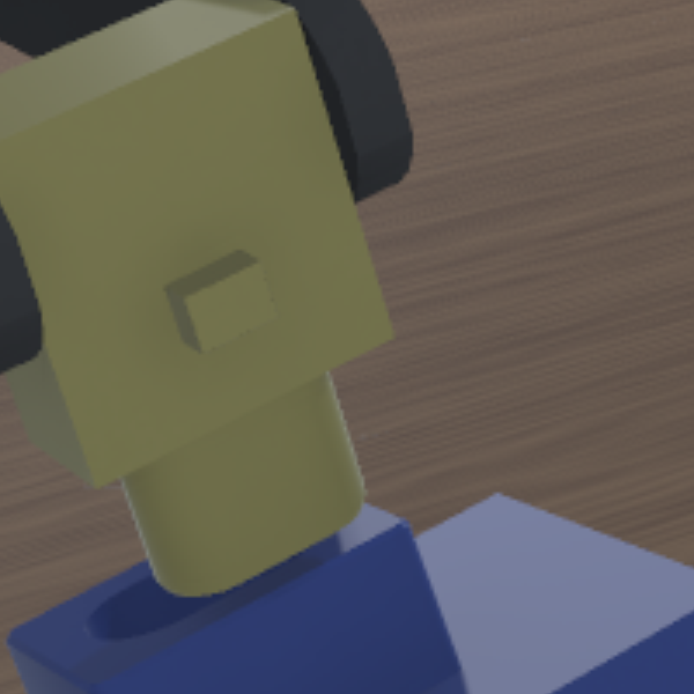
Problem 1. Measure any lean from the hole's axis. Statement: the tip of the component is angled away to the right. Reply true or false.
false
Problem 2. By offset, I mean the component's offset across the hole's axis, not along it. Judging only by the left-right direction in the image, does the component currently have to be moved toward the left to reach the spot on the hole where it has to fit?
Yes
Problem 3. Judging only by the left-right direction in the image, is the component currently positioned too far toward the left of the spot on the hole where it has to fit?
No
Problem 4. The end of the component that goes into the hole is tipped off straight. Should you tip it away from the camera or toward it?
toward
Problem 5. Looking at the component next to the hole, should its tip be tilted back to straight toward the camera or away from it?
Its tip should be tilted back toward the camera.
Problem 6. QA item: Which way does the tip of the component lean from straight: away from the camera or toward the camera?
The tip leans 8° away from the camera.
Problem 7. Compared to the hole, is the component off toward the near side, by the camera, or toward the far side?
Toward the near side, 3.5 mm.
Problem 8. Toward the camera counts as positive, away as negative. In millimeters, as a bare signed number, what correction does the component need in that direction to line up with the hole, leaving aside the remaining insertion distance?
-3.5
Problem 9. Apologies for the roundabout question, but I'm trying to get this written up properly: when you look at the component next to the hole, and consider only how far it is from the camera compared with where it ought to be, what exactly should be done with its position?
Move it farther from the camera
